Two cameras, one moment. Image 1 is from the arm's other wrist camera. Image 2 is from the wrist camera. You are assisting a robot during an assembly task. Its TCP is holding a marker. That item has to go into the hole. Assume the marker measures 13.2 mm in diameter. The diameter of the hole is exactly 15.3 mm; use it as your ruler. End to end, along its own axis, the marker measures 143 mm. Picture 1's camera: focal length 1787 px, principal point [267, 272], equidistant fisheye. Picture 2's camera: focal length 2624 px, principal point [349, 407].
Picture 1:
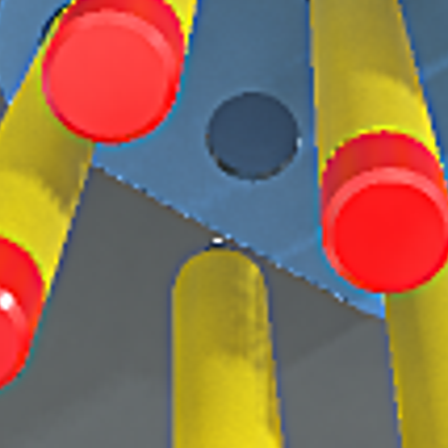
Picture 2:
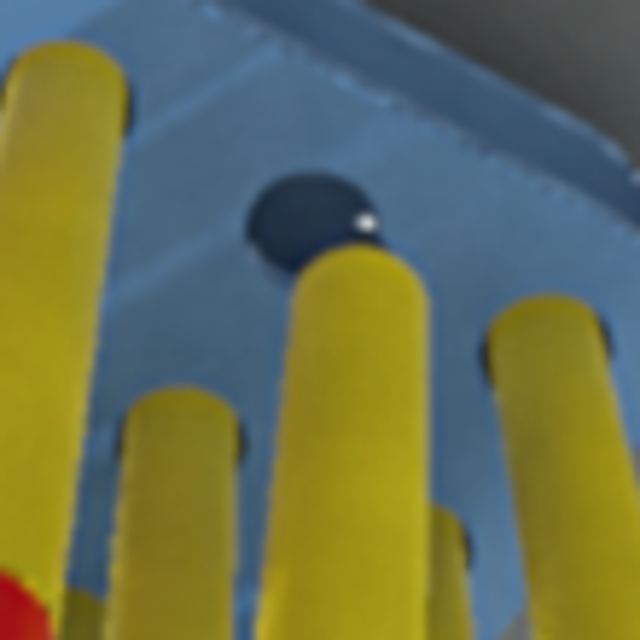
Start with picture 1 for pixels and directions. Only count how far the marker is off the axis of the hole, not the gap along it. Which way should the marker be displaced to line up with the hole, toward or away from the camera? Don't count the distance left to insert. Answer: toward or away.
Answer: toward
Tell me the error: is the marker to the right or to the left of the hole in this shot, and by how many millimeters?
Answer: To the left, 4.2 millimeters
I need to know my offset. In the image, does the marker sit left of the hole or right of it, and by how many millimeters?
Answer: Left of it, 4.2 mm
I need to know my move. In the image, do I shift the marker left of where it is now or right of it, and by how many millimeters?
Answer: Right of it, 4.2 mm
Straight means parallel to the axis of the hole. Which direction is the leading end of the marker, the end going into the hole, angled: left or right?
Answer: left
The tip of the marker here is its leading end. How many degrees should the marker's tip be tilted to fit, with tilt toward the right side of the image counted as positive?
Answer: 3.1°
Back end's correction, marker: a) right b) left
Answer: b
